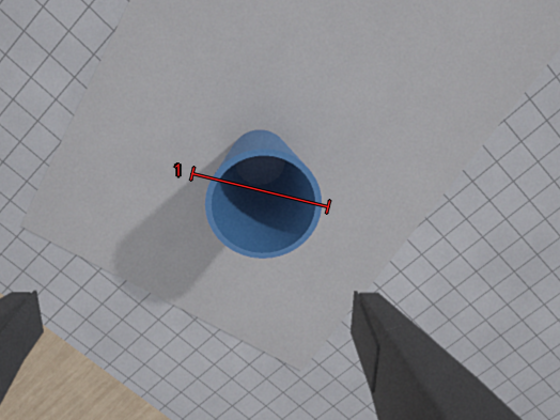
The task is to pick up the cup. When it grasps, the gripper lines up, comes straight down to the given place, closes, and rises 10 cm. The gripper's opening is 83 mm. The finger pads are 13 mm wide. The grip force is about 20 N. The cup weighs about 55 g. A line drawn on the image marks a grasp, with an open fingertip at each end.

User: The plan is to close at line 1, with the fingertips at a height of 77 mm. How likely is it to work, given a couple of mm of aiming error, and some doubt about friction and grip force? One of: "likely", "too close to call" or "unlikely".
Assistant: likely
